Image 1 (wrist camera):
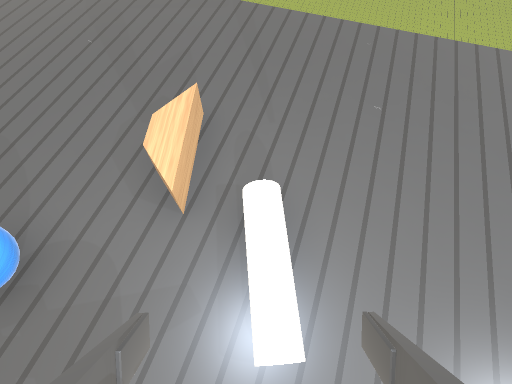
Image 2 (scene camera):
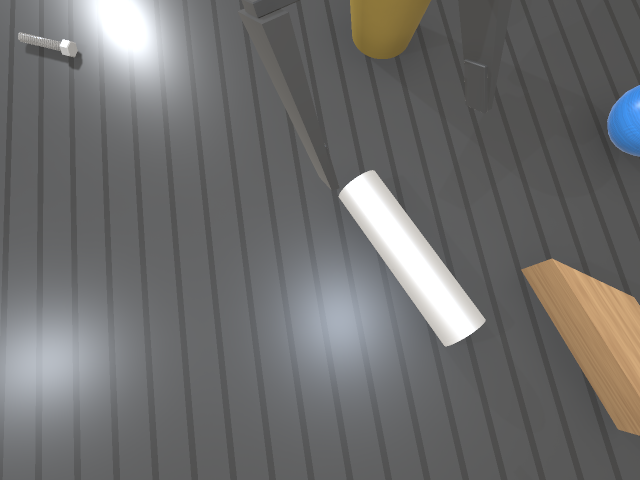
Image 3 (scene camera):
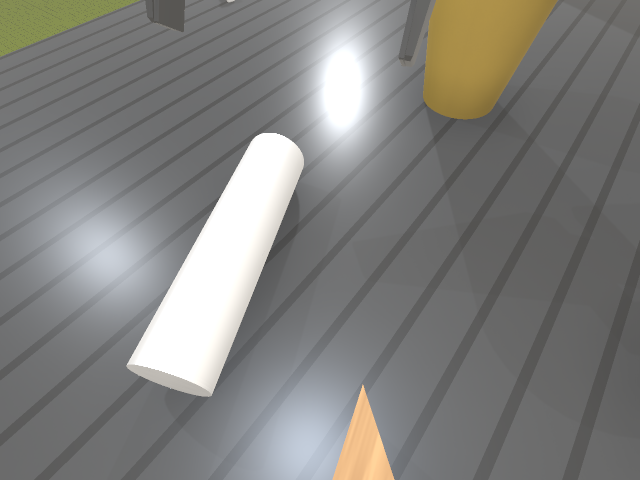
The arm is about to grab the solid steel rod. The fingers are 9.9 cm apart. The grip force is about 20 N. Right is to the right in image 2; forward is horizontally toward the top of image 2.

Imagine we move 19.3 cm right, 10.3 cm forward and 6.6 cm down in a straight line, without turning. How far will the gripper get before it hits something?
All the way
